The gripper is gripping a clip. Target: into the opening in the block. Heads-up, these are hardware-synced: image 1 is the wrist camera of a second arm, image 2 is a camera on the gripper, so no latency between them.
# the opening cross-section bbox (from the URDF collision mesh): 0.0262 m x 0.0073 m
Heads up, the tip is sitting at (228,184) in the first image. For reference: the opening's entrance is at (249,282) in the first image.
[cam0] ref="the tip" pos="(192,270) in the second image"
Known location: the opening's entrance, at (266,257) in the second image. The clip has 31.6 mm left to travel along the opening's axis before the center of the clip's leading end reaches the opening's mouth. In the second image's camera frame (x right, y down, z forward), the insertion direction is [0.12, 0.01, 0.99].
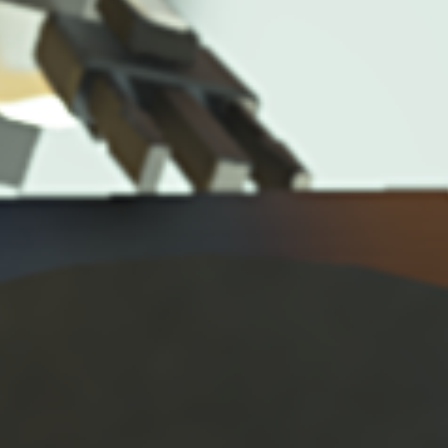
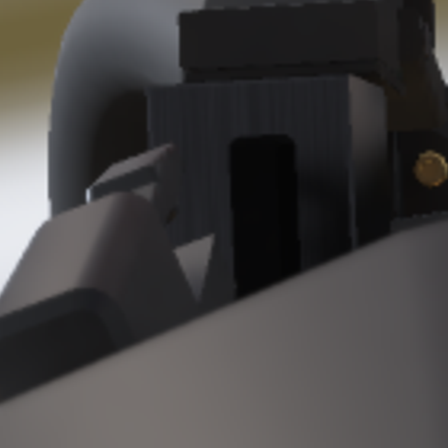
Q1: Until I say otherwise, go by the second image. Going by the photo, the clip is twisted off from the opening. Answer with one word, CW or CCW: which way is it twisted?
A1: CCW

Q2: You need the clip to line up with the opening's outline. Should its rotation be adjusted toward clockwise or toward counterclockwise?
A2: It should be adjusted toward clockwise.

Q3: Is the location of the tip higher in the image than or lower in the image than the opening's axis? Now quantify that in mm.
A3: Higher, 0.3 mm

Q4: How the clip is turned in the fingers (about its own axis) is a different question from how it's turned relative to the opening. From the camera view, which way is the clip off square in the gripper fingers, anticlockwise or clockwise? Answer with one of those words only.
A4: clockwise

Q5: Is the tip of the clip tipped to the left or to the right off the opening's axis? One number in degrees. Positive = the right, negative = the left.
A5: -10

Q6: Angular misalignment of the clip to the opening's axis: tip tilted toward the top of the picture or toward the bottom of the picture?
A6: Up

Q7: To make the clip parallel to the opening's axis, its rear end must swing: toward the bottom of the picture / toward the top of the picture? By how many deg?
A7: Up, 16°
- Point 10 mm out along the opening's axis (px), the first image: (241,246)
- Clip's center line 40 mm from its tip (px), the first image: (137,71)
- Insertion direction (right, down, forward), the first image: [0.06, 0.33, -0.94]
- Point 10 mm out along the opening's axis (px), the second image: (246,262)
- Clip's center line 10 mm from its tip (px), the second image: (182,309)
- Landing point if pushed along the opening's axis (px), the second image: (267,255)
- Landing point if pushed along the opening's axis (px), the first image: (252,282)
